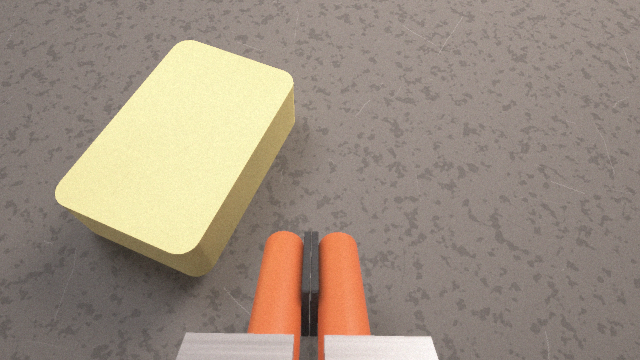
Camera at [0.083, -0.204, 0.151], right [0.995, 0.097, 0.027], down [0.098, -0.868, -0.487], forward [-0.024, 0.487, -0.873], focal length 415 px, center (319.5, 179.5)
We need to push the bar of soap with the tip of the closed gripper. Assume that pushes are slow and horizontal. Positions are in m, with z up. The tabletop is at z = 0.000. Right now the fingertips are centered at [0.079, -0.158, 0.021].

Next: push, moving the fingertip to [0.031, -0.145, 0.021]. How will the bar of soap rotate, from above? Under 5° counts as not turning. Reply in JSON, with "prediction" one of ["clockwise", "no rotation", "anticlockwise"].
{"prediction": "clockwise"}
